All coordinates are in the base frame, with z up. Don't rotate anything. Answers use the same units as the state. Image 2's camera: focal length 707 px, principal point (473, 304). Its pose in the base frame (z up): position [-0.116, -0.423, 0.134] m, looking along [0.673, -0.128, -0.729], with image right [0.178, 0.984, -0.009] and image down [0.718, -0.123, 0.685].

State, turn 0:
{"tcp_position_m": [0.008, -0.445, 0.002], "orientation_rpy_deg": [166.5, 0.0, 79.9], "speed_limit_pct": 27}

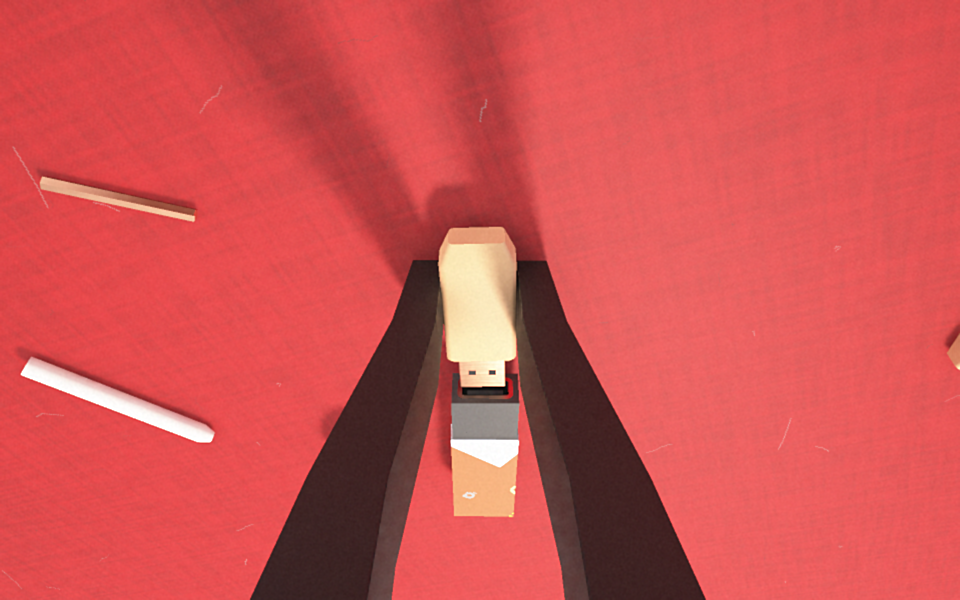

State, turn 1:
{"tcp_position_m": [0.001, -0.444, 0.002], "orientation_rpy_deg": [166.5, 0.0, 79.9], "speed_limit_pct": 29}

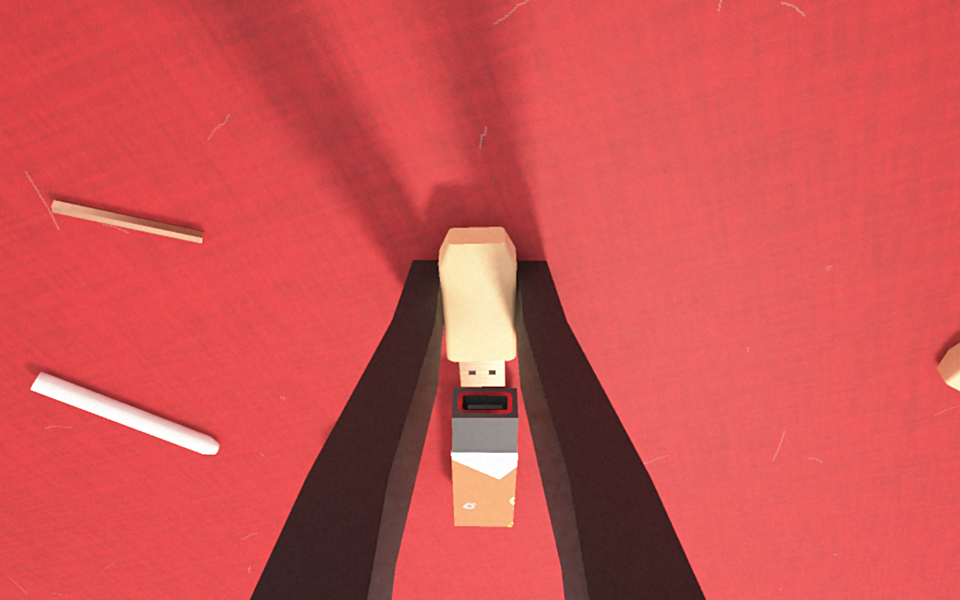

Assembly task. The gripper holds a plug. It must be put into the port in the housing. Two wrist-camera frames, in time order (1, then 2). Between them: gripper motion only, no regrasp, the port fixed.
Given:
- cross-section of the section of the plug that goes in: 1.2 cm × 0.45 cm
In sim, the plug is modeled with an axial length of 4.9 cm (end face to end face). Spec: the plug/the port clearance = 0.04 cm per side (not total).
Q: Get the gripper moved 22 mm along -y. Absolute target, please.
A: [0.001, -0.466, 0.002]
